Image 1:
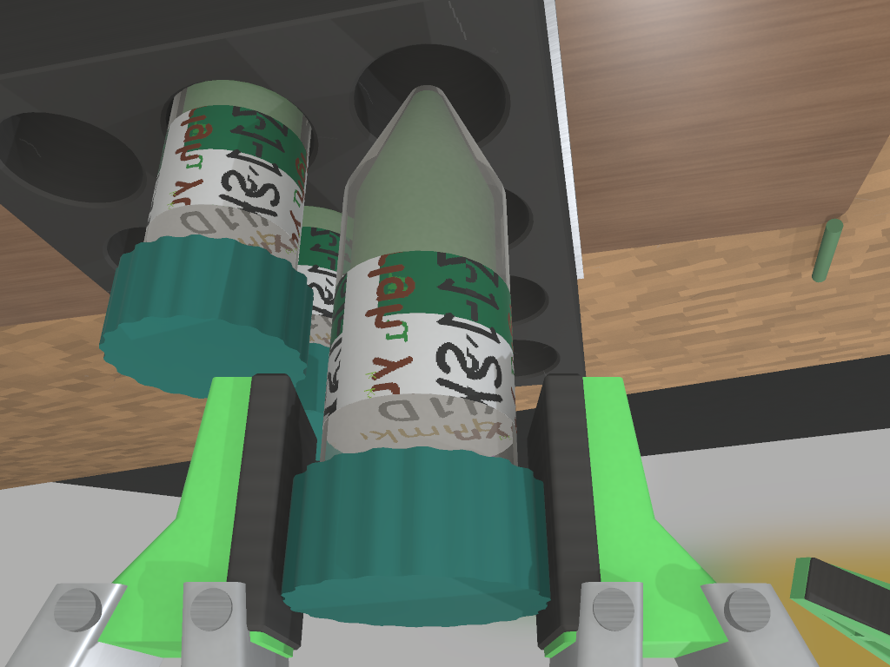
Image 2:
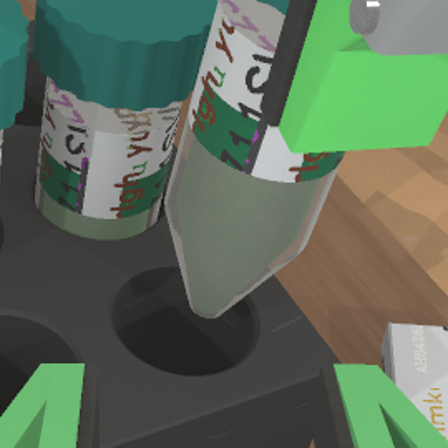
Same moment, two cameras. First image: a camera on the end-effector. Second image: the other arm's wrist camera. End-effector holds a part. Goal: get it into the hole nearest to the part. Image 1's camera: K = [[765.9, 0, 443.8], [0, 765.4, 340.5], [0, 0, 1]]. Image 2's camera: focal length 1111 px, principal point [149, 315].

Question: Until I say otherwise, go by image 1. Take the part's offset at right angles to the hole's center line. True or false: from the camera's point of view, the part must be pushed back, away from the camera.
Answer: True
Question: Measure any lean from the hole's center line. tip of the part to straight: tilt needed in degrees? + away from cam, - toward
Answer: -3°
